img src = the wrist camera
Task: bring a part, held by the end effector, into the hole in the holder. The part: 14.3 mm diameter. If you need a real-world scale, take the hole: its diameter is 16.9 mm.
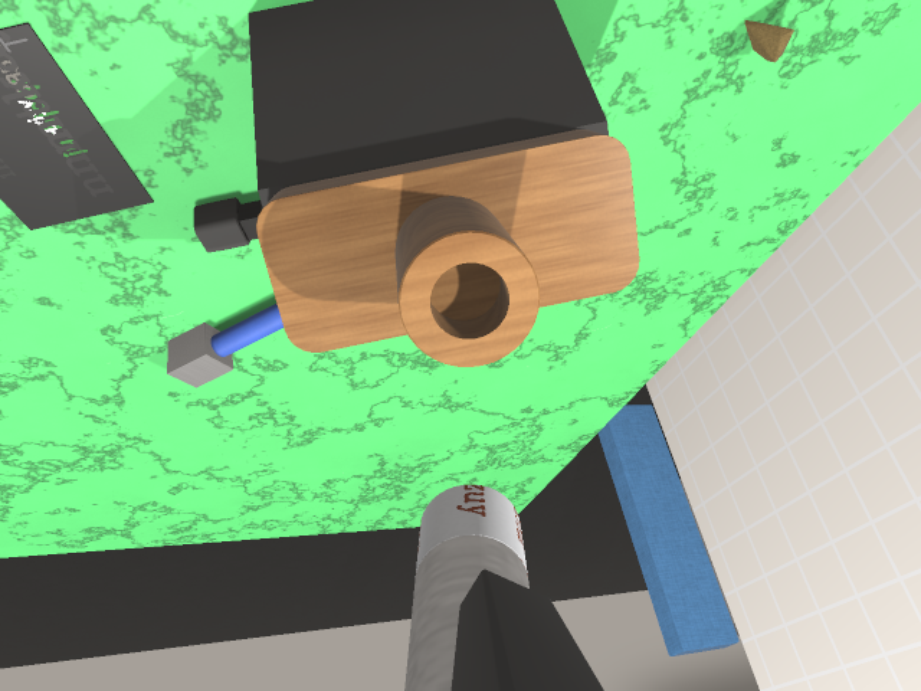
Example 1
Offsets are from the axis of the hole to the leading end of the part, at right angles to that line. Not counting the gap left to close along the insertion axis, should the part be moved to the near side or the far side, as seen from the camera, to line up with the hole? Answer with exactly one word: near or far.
near
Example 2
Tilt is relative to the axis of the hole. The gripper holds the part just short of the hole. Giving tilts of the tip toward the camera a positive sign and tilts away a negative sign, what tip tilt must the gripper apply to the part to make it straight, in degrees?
+4°
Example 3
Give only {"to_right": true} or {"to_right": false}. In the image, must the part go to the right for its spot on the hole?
{"to_right": true}
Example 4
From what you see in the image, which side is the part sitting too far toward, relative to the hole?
The left
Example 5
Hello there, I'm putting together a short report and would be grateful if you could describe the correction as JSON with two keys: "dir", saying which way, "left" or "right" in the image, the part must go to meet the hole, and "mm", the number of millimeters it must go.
{"dir": "right", "mm": 10.0}
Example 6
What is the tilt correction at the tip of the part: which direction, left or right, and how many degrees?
Left, 5°
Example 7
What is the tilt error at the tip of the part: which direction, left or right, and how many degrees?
Right, 5°
